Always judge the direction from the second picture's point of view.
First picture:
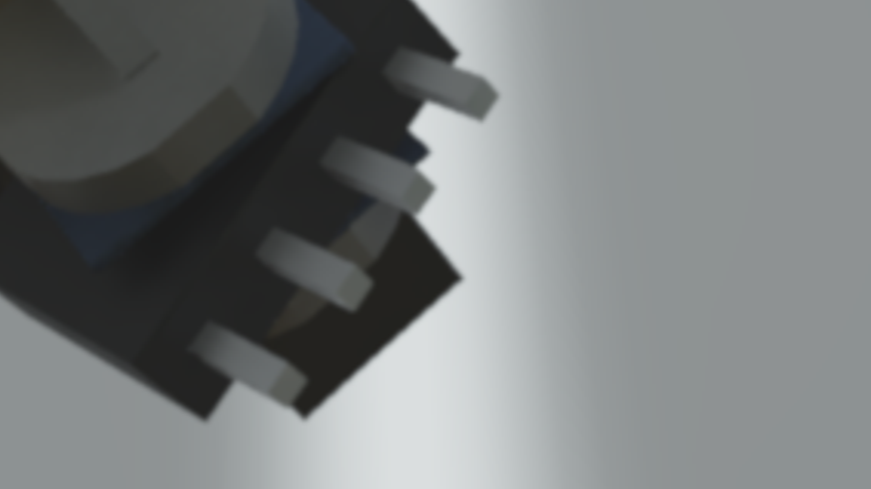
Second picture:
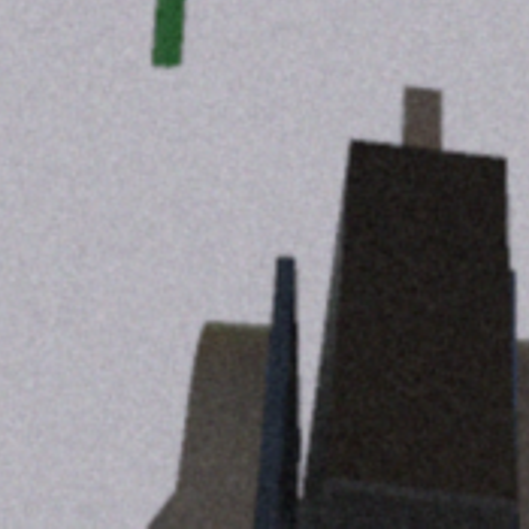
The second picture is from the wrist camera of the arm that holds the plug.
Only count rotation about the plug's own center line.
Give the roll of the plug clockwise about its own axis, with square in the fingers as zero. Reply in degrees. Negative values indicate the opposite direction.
5
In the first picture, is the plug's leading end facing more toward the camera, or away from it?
toward
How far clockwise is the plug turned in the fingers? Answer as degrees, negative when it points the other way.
5
